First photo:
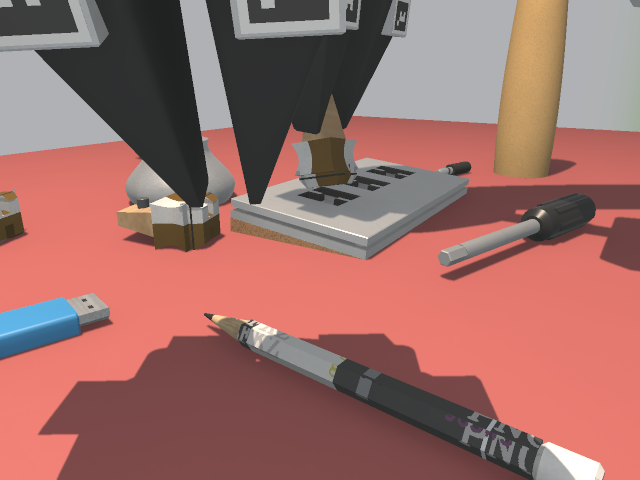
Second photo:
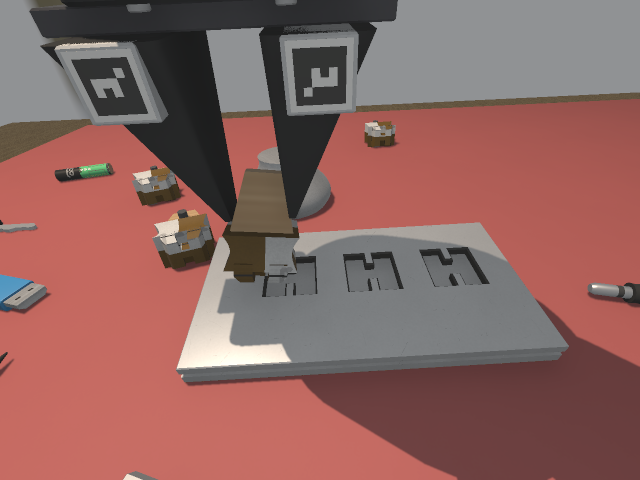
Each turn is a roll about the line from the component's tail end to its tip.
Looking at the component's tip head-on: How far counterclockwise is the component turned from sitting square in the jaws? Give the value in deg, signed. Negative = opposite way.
-5

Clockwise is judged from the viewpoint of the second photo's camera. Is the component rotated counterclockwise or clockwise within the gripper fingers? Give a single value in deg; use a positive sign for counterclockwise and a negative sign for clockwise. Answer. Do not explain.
+5
